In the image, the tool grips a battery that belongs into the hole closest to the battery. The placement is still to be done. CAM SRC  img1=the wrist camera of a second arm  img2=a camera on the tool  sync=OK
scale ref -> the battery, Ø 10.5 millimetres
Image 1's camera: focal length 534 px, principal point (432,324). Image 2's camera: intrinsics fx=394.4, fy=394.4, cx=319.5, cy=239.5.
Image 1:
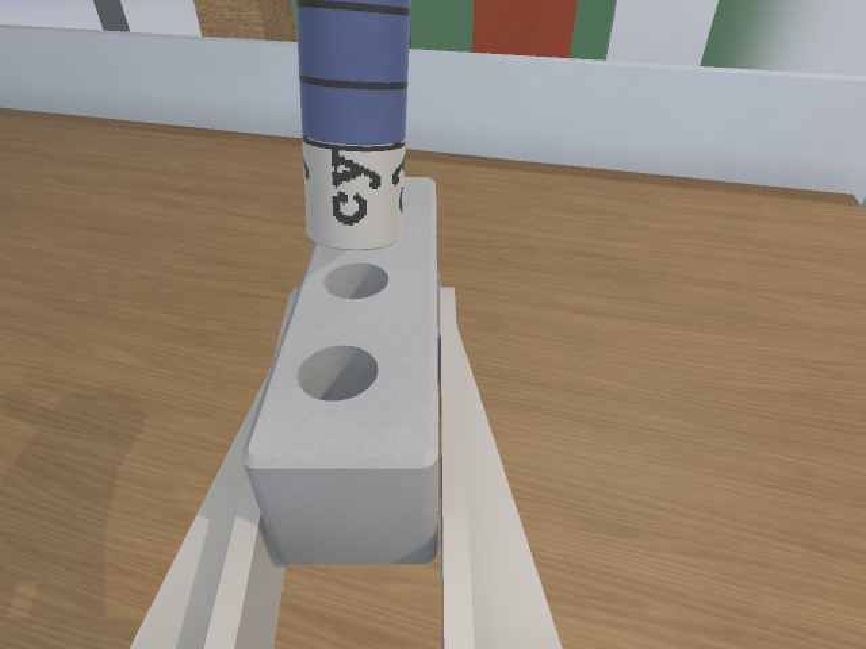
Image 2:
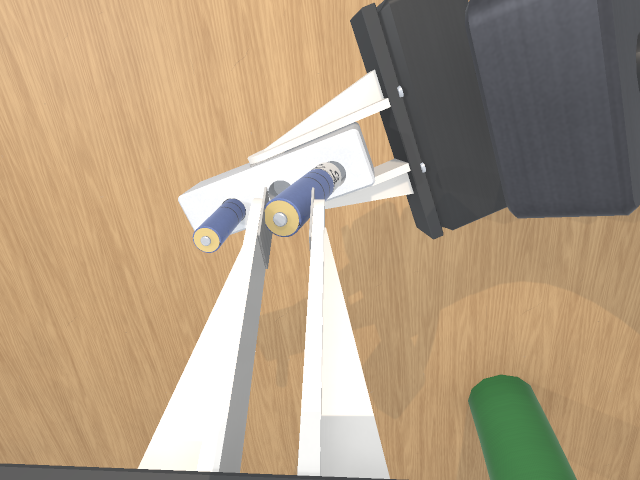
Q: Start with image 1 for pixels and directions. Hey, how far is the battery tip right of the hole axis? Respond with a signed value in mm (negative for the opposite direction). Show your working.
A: Leading end at (354,235), hole at (337,371)
Gap along the axis ≈ 22.5 mm
Pushed straight in, it lands at (369,378)
Its miss has a component of 30.5 px right
Scale that way ≈ 7.24 px/mm
Offset = 30.5 / 7.24 = 4.2 mm
Answer: 4.2
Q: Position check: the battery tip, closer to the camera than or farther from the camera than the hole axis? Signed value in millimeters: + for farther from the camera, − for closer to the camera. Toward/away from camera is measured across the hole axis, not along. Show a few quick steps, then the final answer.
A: Image 1: leading end at (354,235), hole at (337,371)
Image 2: leading end at (327,176), hole at (332,174)
Let g be the gap along the axis, d the offset away from image 1's camera, and s the offset to the right in image 1
s ≈ 4.2 mm
In image 1 it looks 14.8 mm out along the axis: 0.73 g + 0.68 d - 0.03 s = 14.8
In image 2 it looks -1.6 mm across the axis (right is positive): -0.67 d - 0.74 s = -1.6
Solving: g = 22.5 mm, d = -2.3 mm
Answer: -2.3
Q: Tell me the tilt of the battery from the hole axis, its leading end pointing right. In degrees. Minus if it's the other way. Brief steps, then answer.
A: Leading end at (354,235)
20 mm back along its center line: (354,34)
If it were straight, that would be at (334,37)
The difference has a component of 22.0 px right
At about 10.96 px/mm, that's 22.0 / 10.96 = 2.0 mm
Its rear end leans asin(2.0 / 20) = 6° that way, so its leading end points left
Answer: -6
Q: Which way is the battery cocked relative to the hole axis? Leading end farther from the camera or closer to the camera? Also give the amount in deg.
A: closer, 9°
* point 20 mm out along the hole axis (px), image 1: (319,248)
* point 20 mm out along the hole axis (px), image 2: (328,188)
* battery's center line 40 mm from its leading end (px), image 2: (286,213)
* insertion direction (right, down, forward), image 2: [0.10, -0.39, 0.91]
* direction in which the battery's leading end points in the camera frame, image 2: [0.28, -0.38, 0.88]
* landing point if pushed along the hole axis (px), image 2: (331,163)
